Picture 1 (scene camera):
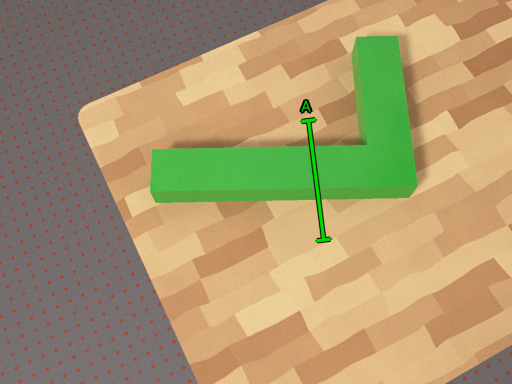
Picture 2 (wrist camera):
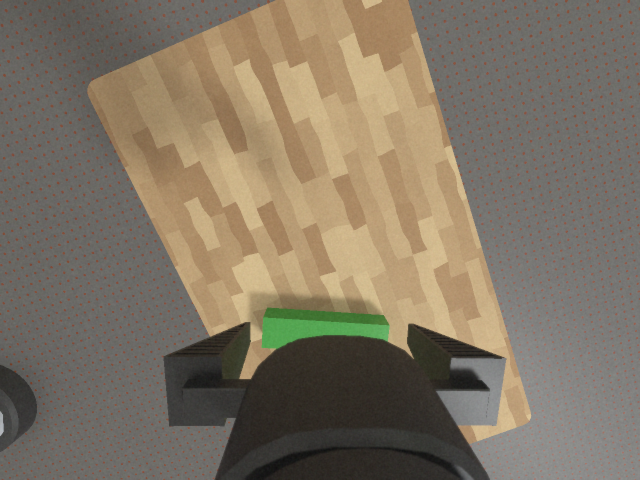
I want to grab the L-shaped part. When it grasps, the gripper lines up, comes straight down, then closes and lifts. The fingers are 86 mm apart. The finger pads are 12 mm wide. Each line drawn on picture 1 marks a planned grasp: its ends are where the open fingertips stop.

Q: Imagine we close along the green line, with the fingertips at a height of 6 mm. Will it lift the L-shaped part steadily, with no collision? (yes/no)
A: yes
